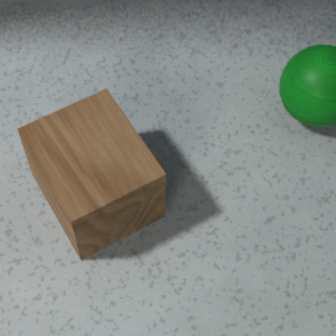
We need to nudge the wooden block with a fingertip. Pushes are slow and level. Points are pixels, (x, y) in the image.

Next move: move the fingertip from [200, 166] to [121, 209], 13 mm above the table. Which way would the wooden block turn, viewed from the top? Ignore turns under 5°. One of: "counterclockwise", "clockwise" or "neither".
clockwise
